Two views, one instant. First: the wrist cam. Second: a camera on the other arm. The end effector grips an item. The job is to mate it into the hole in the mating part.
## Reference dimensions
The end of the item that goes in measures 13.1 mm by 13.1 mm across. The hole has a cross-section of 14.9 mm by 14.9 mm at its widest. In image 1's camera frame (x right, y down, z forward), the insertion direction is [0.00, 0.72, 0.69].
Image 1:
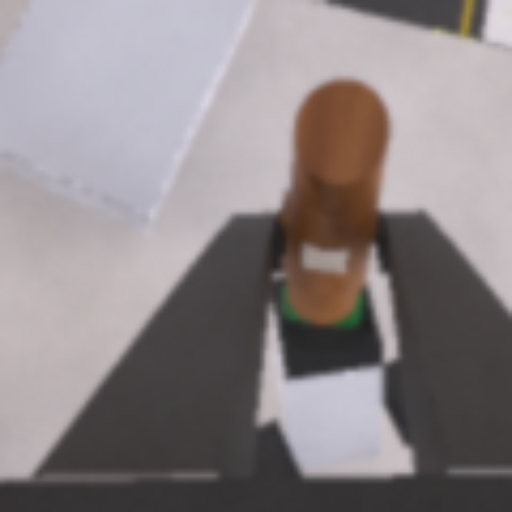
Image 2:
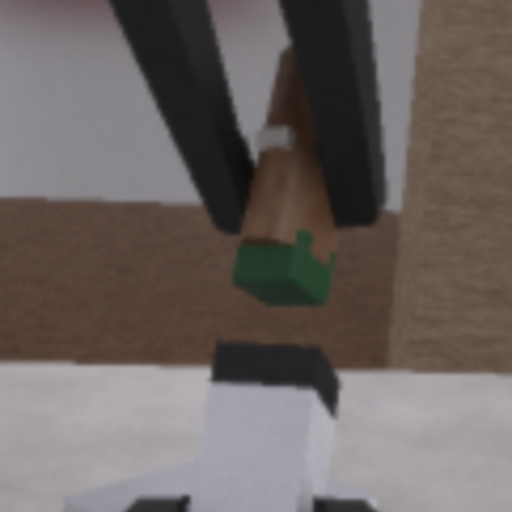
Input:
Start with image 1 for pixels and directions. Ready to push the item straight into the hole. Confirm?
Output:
No. Swing the item's tail end 4.4 degrees to the left and 2.9 degrees away from the viewer, pivoting on its leading end. Roll it 16.6 degrees anticlockwise, as seen from its tail end. Move the item 4.2 mm away from the viewer. Then guide it straight in.

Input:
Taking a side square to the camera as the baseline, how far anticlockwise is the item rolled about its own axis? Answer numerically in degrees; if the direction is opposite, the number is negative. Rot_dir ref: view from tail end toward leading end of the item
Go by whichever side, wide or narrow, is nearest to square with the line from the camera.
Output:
-1.6

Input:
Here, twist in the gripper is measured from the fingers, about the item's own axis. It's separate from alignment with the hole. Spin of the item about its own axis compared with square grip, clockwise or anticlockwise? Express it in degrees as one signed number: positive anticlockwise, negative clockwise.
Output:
-7.4
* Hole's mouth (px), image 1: (325, 310)
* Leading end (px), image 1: (323, 292)
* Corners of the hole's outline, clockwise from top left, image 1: (278, 283), (358, 272), (374, 338), (290, 351)
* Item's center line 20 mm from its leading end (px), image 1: (331, 218)
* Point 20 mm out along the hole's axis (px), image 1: (324, 237)
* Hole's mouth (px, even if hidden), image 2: (280, 362)
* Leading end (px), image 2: (278, 294)
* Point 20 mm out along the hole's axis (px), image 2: (296, 254)
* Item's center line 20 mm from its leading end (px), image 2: (301, 184)
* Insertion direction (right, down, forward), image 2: [-0.14, 0.96, -0.25]
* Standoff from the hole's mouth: 10.7 mm
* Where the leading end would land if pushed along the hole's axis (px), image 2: (269, 353)
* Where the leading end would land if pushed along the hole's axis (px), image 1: (324, 329)

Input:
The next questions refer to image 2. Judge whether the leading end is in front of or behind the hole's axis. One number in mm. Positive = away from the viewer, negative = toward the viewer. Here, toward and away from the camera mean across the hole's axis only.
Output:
-3.7

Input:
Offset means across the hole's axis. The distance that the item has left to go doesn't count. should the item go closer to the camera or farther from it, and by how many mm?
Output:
farther from the camera, 3.7 mm
